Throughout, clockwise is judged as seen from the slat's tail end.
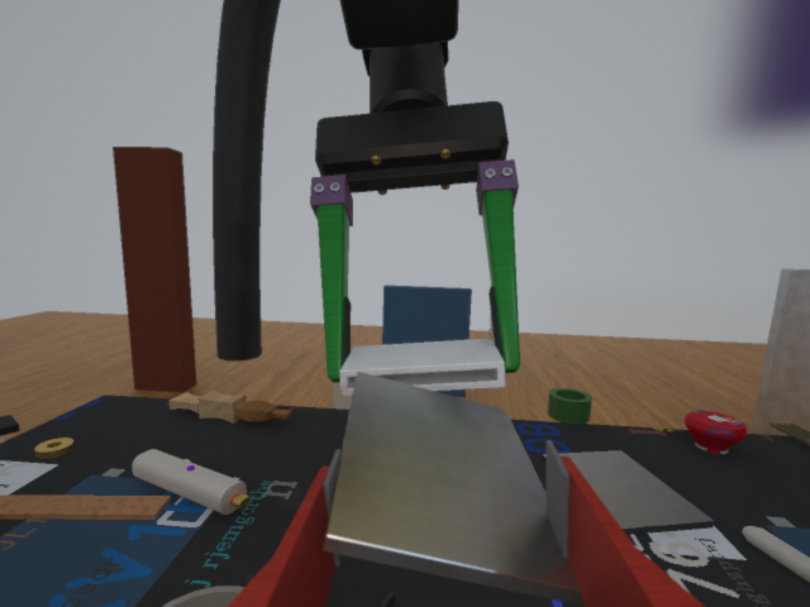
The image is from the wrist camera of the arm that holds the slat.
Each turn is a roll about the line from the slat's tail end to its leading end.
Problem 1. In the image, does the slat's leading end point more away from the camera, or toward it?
away
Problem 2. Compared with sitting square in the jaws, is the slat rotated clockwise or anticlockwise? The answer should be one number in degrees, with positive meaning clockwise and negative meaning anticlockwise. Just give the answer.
21
